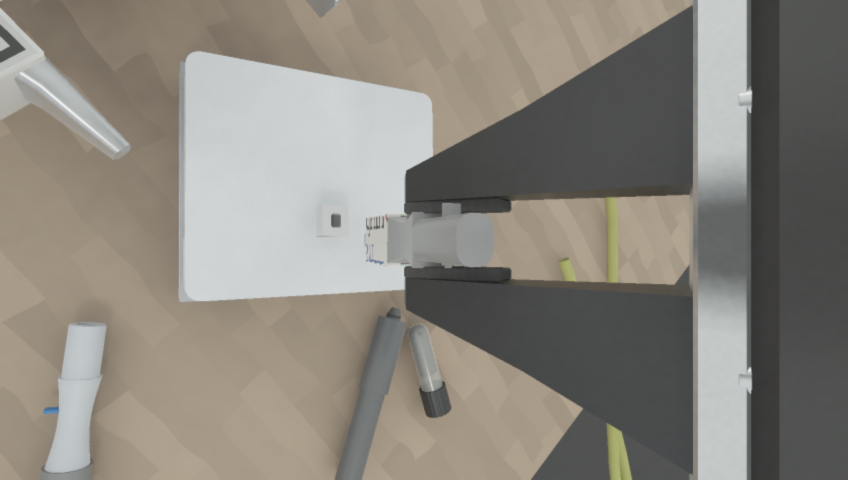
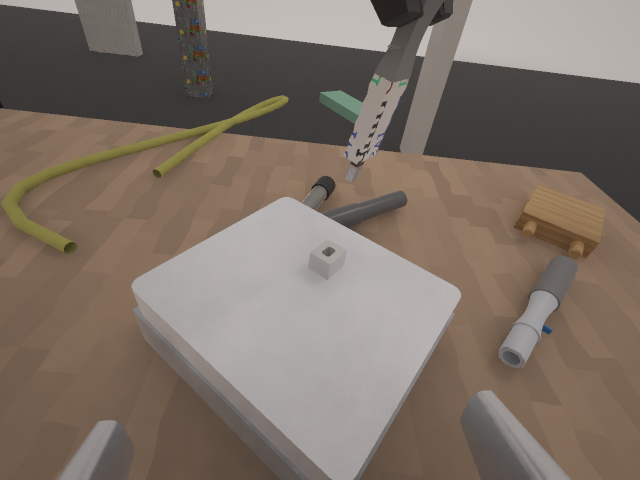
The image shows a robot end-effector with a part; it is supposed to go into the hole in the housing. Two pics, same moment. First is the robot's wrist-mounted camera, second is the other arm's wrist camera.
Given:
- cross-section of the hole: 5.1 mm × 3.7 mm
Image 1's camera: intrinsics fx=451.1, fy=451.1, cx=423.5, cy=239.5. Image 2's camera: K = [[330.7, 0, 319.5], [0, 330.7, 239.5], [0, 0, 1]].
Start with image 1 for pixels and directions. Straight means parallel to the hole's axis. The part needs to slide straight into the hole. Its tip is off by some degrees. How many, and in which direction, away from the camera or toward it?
11 degrees, away from the camera.

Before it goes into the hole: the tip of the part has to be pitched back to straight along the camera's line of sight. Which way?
Toward the lens

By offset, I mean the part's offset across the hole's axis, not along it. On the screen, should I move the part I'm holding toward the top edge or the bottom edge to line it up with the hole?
top
